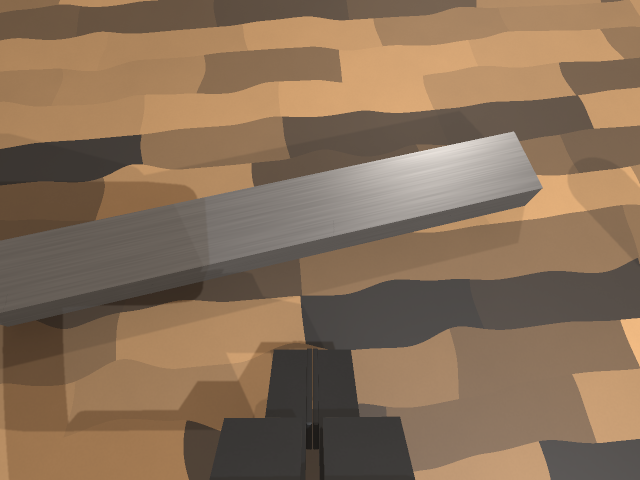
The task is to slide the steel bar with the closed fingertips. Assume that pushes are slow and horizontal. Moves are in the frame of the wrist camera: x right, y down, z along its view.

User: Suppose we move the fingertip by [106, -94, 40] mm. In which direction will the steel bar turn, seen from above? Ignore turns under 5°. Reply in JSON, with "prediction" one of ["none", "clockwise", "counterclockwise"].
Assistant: {"prediction": "counterclockwise"}

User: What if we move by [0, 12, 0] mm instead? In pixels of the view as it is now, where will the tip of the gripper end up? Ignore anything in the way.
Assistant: [312, 391]

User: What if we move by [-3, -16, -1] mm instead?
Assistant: [304, 317]
